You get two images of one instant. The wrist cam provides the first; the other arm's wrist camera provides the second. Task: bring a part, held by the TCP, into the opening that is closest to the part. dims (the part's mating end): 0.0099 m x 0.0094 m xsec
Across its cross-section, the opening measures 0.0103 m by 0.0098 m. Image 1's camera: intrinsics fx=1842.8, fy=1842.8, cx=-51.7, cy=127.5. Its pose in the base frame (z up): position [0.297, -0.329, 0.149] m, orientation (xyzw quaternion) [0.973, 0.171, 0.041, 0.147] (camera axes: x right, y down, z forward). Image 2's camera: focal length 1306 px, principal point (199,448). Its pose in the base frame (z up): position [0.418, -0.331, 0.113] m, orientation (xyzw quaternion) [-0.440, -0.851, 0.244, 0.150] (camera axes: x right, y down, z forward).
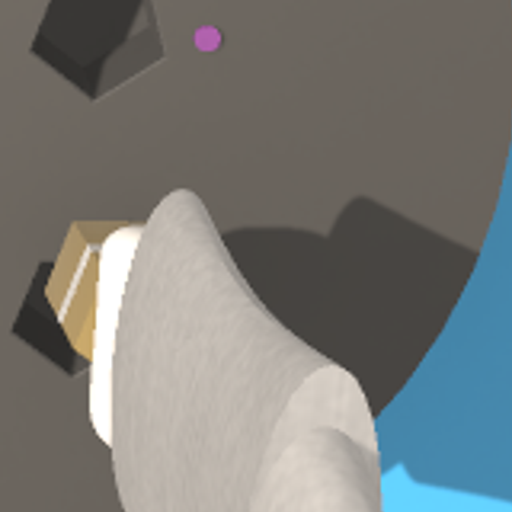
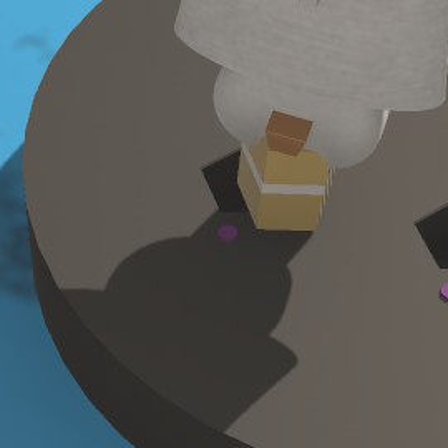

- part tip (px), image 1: (106,270)
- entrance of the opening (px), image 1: (77,315)
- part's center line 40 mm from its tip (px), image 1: (249,500)
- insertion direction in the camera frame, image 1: [-0.03, -0.30, 0.95]
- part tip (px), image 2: (284,198)
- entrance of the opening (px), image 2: (249,180)
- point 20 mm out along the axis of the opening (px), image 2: (265,27)
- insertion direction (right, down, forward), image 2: [-0.04, 0.55, 0.84]
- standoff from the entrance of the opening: 0.6 mm
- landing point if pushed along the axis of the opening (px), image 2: (283,202)
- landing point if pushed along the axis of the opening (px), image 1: (105,267)
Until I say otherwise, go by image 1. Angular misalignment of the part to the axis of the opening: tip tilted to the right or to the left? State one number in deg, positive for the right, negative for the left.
-6
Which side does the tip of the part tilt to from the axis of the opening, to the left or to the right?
left
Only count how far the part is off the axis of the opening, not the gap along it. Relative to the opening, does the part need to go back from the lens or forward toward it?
Back from the lens, 3.5 mm.
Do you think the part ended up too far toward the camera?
Yes
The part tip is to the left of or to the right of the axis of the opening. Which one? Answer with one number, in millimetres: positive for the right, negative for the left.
+3.1
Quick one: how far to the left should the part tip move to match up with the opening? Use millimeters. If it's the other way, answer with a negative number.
+3.1
